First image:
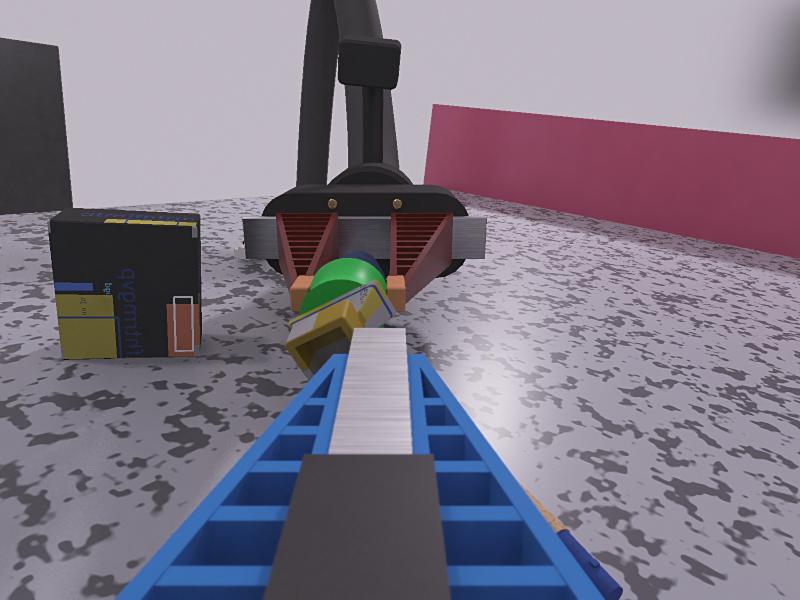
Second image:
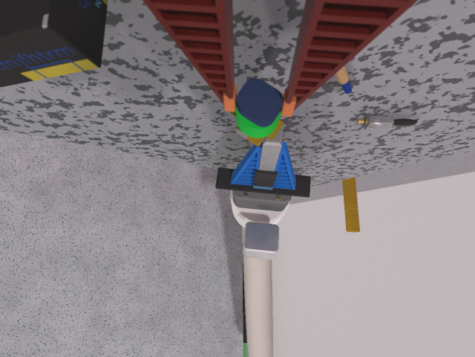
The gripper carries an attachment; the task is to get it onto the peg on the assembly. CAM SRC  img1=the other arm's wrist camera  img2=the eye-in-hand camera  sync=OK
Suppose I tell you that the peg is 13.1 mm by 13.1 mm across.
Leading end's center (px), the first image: [330, 357]
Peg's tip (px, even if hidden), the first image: [380, 349]
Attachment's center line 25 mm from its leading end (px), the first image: [342, 316]
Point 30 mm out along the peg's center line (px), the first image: [382, 312]
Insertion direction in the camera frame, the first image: [0.00, 0.30, -0.95]
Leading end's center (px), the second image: [254, 128]
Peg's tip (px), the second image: [273, 135]
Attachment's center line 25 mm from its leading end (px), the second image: [256, 116]
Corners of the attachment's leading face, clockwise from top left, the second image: [250, 110], [273, 125], [258, 147], [235, 132]
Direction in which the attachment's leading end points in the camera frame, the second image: [0.00, 0.14, 0.99]
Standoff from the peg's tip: 1.8 mm
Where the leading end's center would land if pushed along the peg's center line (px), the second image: [254, 129]
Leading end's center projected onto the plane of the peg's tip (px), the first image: [330, 360]
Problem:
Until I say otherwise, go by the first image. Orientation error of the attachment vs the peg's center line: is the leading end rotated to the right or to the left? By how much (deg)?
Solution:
1 degree left
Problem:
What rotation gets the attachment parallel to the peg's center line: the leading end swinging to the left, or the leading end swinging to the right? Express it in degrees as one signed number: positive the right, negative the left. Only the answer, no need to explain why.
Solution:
1
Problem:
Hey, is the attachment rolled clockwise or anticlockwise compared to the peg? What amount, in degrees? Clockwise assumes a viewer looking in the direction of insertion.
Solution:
28 degrees clockwise
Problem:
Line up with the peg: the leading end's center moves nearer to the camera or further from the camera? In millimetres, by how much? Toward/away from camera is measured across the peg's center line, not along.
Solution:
5.6 mm nearer
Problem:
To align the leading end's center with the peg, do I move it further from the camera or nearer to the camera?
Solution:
Nearer
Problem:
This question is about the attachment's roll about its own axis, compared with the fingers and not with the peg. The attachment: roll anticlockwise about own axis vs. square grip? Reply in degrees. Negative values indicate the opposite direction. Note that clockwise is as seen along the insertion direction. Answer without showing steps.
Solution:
-28
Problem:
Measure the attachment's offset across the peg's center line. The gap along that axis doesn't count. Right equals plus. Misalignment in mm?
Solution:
-12.4 mm
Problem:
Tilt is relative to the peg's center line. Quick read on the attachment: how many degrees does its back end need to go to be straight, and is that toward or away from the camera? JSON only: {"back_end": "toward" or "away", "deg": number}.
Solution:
{"back_end": "away", "deg": 7}
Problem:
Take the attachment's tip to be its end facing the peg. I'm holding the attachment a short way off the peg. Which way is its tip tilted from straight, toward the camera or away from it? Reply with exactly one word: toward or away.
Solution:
away
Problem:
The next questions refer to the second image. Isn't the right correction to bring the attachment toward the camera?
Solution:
Yes
